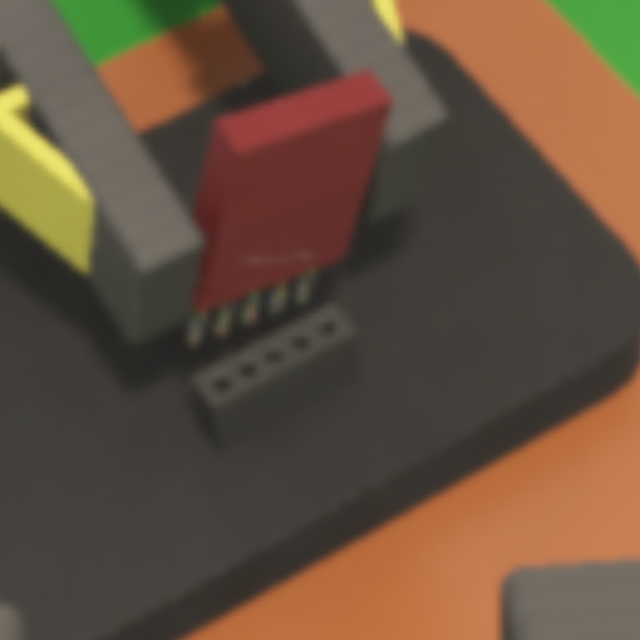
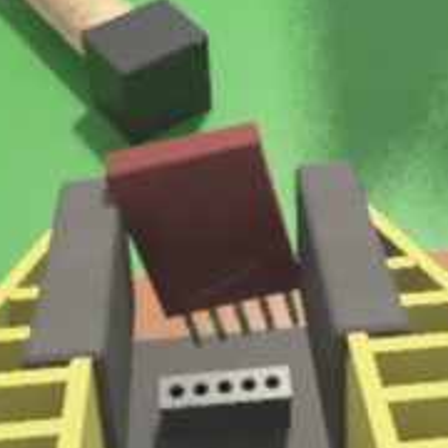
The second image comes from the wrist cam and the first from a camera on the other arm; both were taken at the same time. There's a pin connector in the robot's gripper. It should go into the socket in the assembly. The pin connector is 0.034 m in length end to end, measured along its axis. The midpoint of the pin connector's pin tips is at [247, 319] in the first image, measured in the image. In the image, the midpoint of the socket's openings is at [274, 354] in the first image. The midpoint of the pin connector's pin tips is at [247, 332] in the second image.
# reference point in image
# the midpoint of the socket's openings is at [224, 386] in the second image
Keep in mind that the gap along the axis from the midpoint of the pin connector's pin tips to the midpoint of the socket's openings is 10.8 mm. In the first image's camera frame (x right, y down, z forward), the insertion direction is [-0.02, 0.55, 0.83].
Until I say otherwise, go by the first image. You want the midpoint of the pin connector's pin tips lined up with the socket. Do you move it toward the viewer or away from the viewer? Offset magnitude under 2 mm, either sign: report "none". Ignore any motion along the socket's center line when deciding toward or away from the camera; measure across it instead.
away
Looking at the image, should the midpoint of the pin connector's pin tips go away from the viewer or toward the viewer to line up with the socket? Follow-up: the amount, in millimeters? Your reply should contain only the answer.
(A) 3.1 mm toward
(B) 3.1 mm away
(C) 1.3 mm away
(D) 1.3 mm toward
B
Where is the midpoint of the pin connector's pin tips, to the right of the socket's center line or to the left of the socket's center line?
left
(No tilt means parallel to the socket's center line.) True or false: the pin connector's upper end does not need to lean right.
true
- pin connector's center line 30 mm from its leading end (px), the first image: [298, 135]
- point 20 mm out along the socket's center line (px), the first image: [262, 240]
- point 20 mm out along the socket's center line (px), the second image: [219, 305]
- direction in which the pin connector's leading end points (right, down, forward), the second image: [0.19, 0.76, 0.62]
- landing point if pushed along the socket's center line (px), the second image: [248, 374]
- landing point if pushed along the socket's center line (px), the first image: [254, 378]
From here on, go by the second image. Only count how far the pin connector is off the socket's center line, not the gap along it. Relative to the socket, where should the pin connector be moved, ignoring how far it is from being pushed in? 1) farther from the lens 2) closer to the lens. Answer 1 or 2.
2
